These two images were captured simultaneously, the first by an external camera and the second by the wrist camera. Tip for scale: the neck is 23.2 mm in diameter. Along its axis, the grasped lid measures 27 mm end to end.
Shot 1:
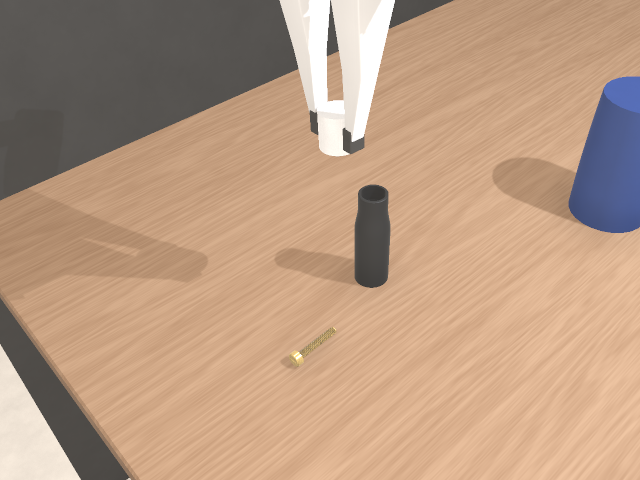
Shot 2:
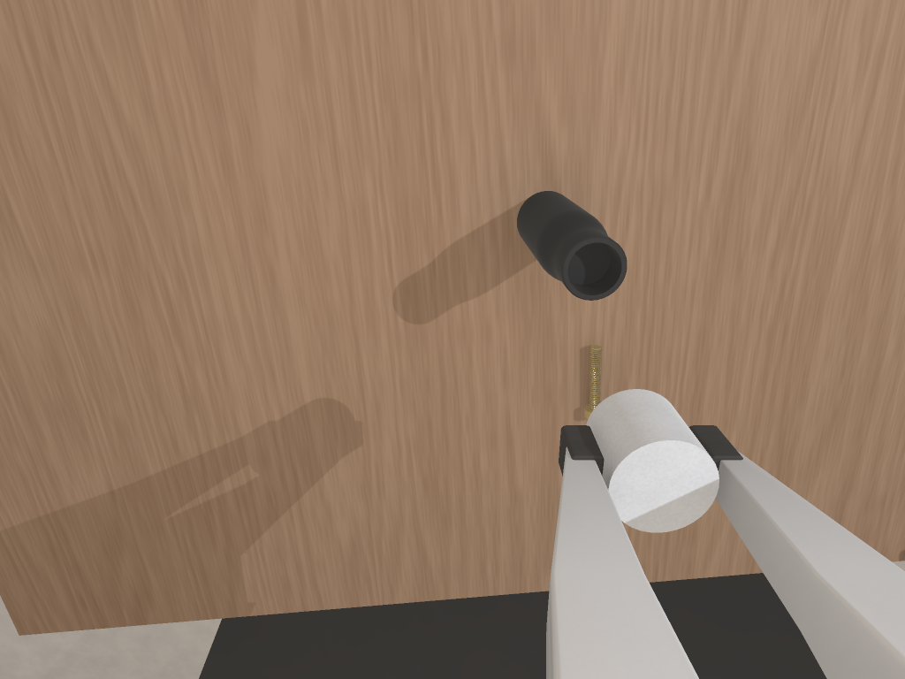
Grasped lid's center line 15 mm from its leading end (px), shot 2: (647, 459)
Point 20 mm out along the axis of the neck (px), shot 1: (373, 171)
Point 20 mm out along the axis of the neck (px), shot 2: (611, 286)
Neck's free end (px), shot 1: (373, 193)
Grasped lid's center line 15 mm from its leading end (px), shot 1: (337, 126)
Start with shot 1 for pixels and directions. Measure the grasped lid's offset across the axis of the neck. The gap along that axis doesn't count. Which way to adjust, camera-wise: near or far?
Far.
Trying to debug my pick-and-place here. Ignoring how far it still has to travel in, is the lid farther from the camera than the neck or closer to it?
Closer
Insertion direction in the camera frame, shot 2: [-0.05, -0.38, 0.92]
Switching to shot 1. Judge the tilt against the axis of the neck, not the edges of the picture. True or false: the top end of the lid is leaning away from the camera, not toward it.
True
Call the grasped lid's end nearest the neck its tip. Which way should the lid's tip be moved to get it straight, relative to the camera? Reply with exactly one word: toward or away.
away
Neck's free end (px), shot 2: (594, 269)
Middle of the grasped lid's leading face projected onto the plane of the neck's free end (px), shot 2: (582, 352)
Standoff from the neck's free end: 55.1 mm
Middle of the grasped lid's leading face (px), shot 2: (631, 430)
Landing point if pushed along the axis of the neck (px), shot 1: (339, 209)
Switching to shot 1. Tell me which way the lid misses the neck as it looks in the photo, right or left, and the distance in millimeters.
Left, 24.9 millimeters
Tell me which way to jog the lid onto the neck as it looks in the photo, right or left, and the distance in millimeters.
Right, 24.9 millimeters
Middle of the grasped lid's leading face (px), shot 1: (338, 146)
